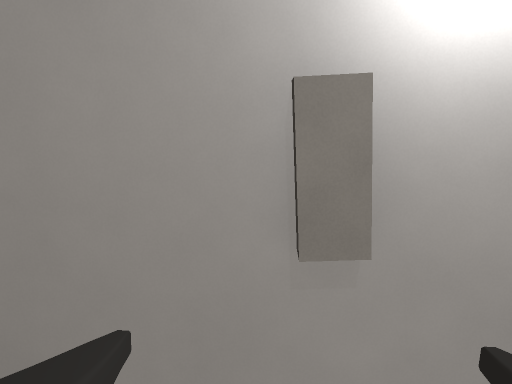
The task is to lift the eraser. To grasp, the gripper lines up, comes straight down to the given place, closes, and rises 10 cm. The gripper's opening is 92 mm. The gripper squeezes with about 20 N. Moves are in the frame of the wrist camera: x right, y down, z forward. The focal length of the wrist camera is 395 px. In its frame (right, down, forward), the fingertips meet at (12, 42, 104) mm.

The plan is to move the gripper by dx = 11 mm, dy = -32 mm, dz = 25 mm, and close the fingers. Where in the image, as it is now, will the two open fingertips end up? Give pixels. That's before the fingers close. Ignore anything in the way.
(187, 214) and (470, 224)

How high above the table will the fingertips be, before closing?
10 mm

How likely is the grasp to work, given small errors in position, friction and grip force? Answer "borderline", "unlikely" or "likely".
likely

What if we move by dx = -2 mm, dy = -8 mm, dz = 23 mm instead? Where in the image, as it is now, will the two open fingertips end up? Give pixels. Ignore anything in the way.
(146, 291) and (432, 303)
